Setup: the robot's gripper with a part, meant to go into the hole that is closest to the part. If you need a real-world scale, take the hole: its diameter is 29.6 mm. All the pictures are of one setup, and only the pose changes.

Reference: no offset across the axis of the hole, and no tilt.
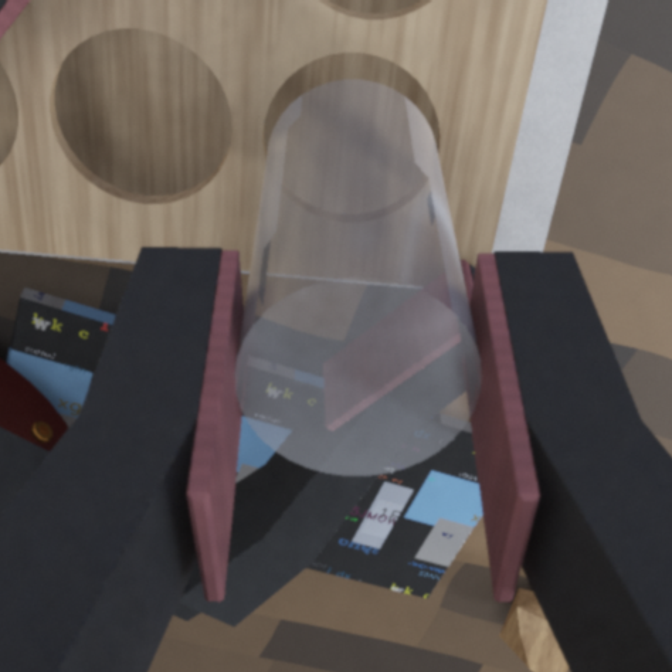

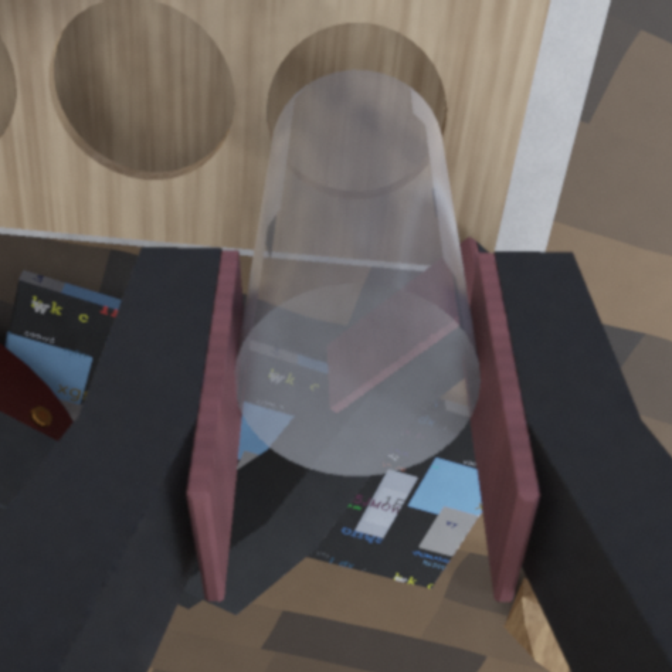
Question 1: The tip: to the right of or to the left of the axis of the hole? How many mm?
left, 0.2 mm

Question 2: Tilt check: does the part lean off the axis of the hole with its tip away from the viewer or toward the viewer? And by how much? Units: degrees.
toward, 1.9°

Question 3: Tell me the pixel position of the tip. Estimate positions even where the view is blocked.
[357, 152]

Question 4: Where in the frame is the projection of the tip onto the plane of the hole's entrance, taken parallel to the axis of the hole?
[356, 134]

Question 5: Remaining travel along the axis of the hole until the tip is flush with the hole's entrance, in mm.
7.5 mm

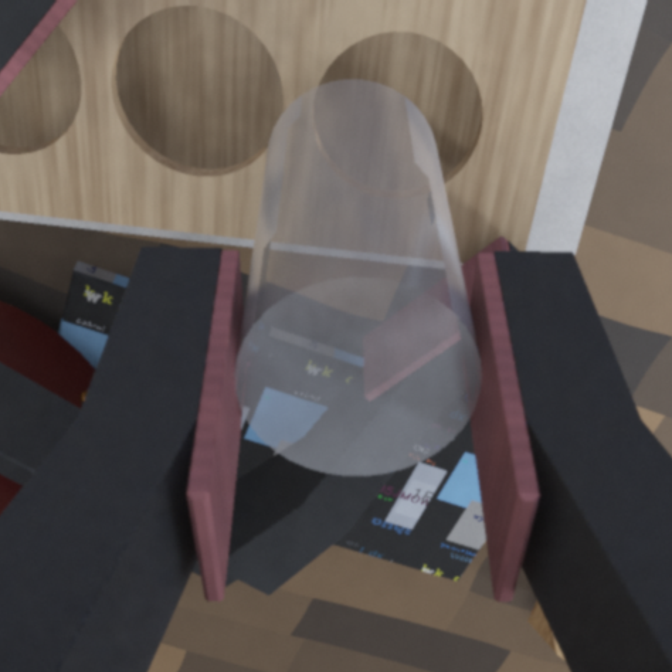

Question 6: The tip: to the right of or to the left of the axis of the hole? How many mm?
left, 7.3 mm

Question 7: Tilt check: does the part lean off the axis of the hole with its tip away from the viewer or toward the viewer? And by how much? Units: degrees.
toward, 0.4°

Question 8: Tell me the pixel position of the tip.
[352, 161]

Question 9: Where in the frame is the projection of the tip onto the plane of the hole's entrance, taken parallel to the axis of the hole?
[355, 123]

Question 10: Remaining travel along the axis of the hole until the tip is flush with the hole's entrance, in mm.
16.5 mm

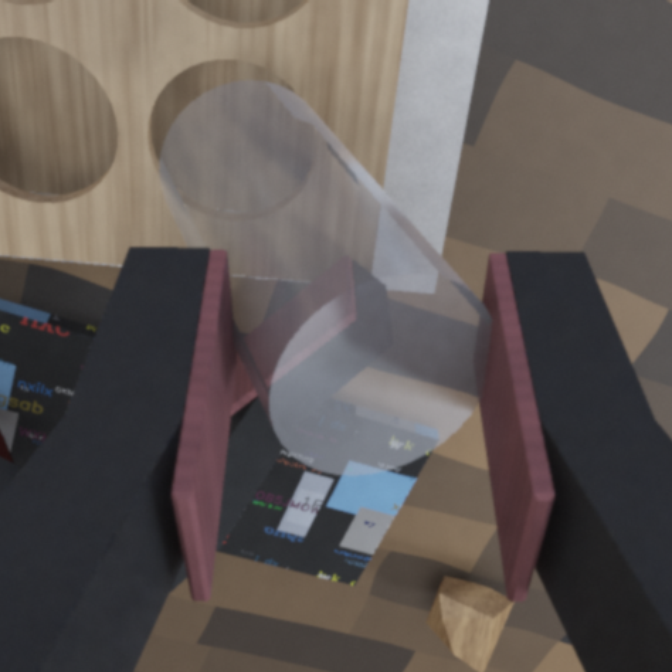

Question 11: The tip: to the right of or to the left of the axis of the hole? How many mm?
right, 2.6 mm

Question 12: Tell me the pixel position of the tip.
[244, 164]

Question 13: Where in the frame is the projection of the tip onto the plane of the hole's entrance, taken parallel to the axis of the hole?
[252, 119]

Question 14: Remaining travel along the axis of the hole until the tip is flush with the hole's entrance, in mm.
18.9 mm

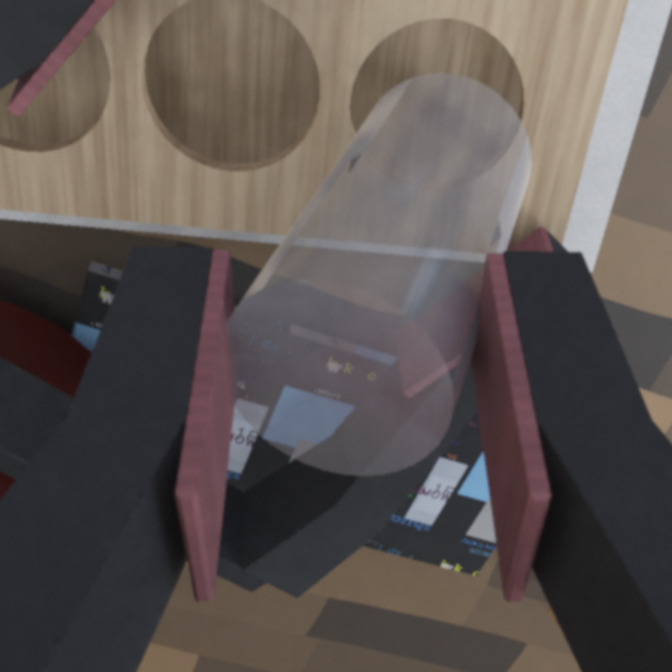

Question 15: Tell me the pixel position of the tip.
[445, 156]

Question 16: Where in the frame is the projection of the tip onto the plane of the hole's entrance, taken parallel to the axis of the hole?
[437, 120]

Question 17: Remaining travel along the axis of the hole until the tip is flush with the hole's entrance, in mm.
15.3 mm

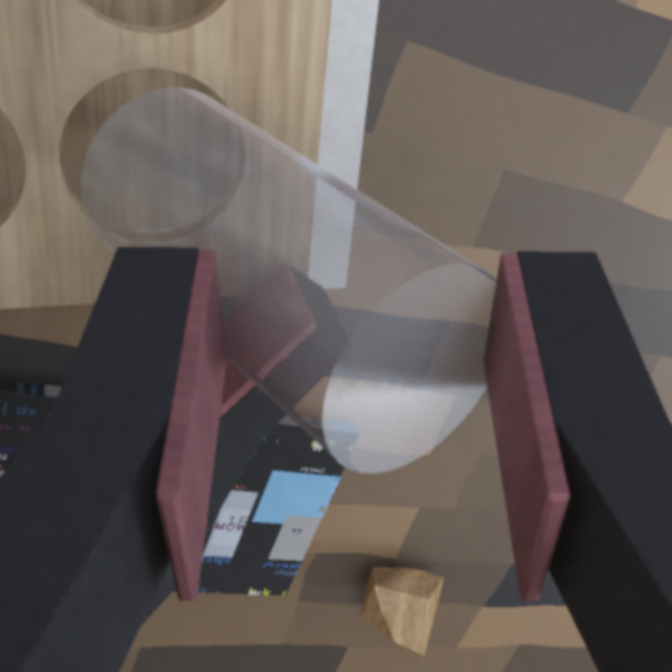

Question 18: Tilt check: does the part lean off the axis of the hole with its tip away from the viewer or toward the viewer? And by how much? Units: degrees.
toward, 4.7°

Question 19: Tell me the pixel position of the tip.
[162, 175]

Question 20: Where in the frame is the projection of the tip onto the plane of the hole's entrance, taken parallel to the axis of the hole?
[153, 145]

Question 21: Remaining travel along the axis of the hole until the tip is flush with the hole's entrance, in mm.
11.6 mm
